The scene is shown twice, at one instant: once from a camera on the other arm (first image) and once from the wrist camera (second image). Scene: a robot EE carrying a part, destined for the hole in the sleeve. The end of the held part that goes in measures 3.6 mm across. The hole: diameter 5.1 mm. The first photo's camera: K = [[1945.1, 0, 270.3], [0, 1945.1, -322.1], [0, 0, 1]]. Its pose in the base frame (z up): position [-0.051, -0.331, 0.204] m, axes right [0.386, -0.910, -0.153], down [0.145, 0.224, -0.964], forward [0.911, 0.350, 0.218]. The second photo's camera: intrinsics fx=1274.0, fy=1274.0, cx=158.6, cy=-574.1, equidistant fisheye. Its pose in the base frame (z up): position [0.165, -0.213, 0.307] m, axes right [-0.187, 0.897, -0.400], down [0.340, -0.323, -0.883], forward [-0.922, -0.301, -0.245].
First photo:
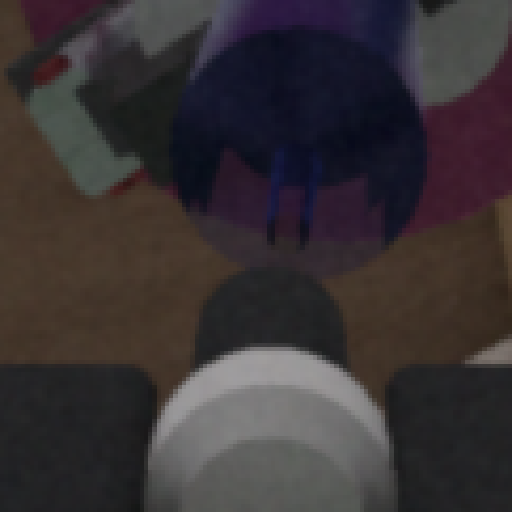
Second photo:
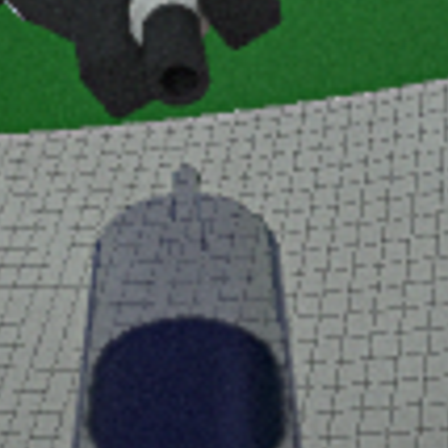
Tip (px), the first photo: (287, 233)
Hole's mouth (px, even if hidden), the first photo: (270, 340)
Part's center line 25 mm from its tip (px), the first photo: (302, 128)
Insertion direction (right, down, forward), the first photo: [0.00, 0.00, -1.00]
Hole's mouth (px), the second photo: (179, 80)
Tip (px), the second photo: (186, 175)
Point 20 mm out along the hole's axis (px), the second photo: (191, 160)
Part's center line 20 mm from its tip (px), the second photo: (186, 274)
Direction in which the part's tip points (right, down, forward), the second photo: [0.02, 0.00, 1.00]
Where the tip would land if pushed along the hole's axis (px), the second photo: (173, 86)
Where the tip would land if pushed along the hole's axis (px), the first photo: (290, 346)
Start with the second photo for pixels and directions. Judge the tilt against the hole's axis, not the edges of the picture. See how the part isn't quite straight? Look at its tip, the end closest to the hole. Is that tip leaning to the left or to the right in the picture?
Right
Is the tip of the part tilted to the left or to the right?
The tip is tilted to the right.
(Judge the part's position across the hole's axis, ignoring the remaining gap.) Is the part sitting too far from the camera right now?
Yes
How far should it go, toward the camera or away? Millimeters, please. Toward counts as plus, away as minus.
+0.8 mm
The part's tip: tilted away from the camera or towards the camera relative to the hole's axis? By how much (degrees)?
1° away
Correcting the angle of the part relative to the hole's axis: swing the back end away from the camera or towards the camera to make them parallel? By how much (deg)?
1° away
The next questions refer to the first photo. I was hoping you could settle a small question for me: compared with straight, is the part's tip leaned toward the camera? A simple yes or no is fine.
No
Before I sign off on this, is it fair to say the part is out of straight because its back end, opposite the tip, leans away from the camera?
No
